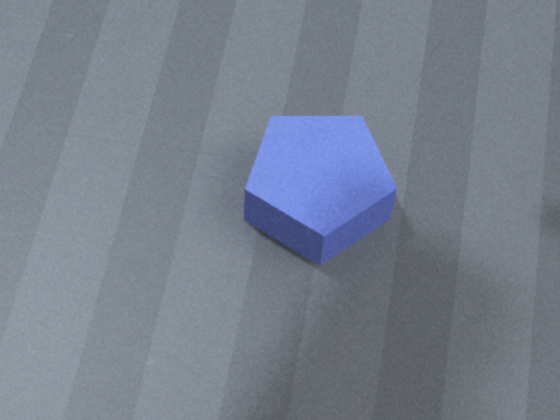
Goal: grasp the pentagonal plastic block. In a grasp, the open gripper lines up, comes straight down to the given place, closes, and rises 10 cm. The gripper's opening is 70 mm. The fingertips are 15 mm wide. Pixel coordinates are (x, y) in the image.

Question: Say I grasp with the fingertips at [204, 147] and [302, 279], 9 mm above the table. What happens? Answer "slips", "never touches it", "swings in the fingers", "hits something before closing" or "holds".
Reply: slips
